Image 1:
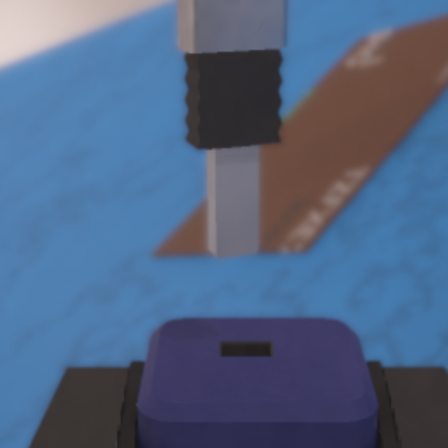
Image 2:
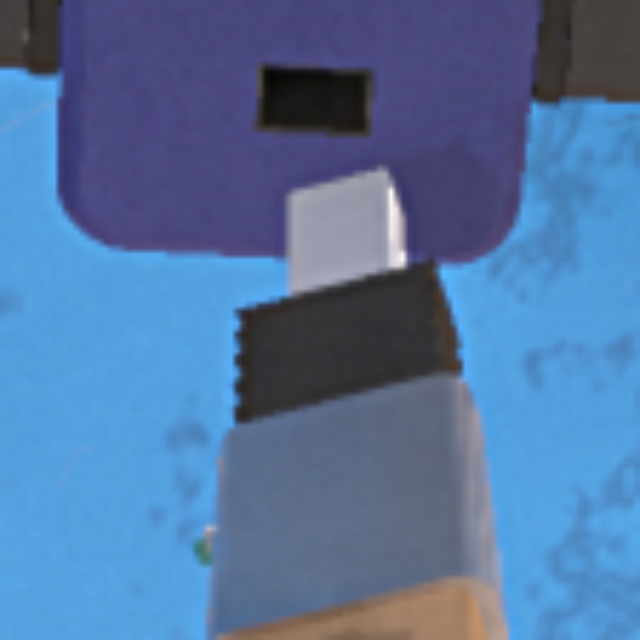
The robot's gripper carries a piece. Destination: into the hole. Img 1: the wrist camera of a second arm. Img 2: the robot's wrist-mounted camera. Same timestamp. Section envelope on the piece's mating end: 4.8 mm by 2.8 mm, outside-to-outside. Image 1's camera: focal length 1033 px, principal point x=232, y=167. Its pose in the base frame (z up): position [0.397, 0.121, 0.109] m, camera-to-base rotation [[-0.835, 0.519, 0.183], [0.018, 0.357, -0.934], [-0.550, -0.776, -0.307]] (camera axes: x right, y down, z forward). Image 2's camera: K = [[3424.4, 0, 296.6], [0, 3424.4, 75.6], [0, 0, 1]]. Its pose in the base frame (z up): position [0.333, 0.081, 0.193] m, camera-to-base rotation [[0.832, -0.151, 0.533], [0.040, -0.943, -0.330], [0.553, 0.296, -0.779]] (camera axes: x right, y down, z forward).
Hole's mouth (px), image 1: x=246, y=348
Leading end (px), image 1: x=233, y=252
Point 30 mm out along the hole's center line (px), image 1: x=247, y=76
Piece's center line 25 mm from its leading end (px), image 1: x=233, y=16
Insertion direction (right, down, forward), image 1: [0.00, 0.97, 0.26]
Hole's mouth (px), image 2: x=314, y=101
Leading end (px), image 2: x=345, y=203
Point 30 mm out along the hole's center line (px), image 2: x=316, y=402
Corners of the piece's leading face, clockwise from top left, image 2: x=289, y=191, x=386, y=166, x=402, y=215, x=305, y=241
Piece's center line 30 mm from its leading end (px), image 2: x=353, y=547
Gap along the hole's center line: 11.1 mm
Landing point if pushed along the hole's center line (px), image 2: x=343, y=103
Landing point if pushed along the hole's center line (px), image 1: x=233, y=348

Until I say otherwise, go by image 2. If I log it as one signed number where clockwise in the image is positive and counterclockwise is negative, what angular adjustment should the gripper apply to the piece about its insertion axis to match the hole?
20°

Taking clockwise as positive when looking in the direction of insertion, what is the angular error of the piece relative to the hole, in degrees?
-20°
